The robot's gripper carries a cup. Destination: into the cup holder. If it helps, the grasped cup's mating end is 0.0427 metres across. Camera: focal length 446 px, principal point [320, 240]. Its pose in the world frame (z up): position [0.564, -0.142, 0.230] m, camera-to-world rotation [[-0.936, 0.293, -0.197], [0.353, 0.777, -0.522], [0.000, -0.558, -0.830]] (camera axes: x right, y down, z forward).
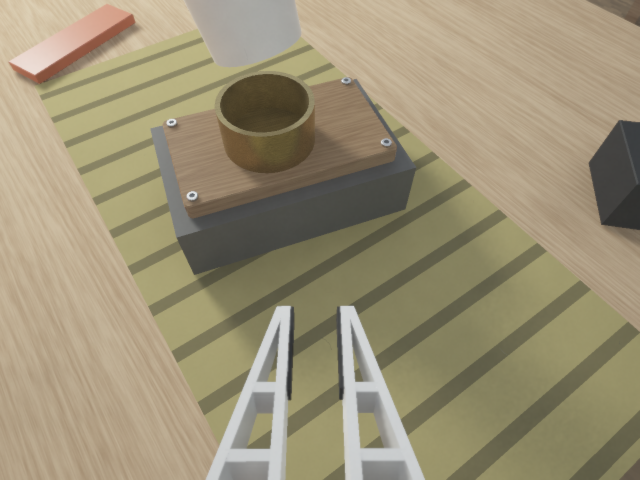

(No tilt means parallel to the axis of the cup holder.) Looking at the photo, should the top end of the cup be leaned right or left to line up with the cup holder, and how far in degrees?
Right, 13°

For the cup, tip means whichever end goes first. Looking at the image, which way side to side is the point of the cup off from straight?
Right

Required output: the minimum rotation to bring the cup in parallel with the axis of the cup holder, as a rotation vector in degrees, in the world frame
[-17, -10, 0]

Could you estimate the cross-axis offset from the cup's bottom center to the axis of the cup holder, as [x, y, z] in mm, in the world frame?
[-0.1, -0.1, 0.0]

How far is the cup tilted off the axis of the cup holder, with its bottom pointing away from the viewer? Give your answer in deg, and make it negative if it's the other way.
-15

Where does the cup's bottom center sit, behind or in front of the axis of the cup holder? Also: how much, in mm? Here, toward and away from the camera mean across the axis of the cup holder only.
In front, 0.1 mm

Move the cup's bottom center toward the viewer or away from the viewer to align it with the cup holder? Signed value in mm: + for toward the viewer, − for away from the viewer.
-0.1

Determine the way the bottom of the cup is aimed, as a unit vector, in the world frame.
[-0.16, 0.29, -0.94]

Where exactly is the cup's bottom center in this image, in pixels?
[257, 45]

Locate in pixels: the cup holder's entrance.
[264, 101]

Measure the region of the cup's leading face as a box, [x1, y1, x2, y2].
[214, 25, 301, 67]

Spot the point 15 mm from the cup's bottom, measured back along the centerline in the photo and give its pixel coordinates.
[245, 11]

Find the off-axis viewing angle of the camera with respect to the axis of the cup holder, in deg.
51°

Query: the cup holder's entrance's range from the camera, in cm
24.7 cm

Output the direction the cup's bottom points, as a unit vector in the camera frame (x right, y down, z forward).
[0.25, 0.70, 0.67]

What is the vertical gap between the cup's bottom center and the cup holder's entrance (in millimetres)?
32.2 mm

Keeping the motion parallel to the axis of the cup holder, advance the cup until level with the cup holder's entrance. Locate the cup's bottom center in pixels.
[264, 101]

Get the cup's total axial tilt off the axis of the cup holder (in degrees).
19°
